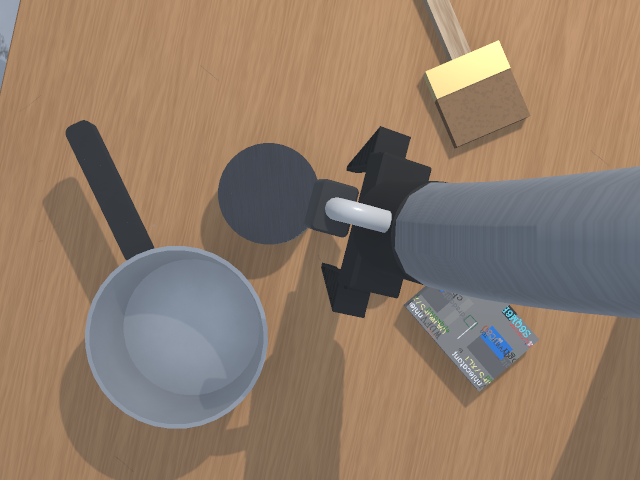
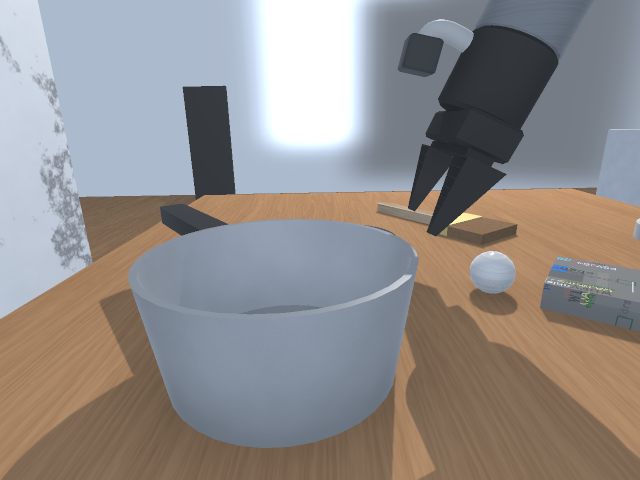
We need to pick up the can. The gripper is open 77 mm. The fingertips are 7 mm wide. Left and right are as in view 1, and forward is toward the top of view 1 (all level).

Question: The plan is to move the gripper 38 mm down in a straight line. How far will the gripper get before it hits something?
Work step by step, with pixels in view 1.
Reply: Path of the gripper's tip: [337, 217] to [336, 219]
Height above the table: 51 mm to 13 mm
Nothing is in the way.
Answer: All the way
